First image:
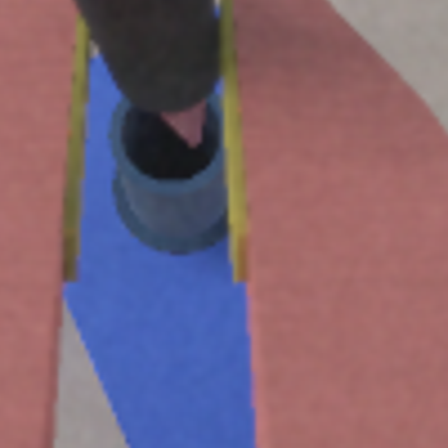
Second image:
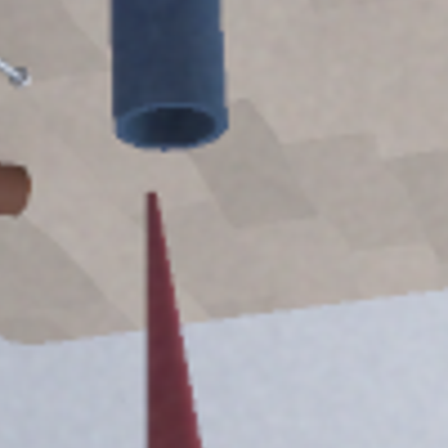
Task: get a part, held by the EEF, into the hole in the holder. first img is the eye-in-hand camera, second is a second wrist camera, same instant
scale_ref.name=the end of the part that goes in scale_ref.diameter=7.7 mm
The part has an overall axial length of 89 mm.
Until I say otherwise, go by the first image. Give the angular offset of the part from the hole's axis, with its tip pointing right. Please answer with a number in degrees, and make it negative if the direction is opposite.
+3

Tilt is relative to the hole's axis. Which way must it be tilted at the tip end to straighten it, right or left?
left

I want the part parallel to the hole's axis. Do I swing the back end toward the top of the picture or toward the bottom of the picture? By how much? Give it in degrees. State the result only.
0°

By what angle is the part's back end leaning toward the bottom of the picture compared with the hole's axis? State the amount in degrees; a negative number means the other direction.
0

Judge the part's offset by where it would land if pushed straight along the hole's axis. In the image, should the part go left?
Yes

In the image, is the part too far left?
No

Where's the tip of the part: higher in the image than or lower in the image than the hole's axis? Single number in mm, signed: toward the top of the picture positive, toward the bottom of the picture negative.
-3

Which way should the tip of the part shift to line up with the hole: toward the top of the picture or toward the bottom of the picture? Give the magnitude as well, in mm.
Up, 3 mm

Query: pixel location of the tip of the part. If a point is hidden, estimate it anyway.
[193, 138]

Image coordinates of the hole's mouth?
[170, 133]

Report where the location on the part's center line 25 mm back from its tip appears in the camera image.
[178, 92]

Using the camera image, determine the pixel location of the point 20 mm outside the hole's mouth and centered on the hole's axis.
[165, 99]

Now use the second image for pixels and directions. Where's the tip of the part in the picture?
[151, 193]

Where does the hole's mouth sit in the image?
[170, 127]

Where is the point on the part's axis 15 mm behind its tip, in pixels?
[161, 306]

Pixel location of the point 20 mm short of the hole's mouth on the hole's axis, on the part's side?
[177, 272]

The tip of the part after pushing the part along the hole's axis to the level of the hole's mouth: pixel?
[148, 119]

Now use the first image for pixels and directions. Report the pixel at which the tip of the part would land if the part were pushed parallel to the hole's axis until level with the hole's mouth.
[195, 154]
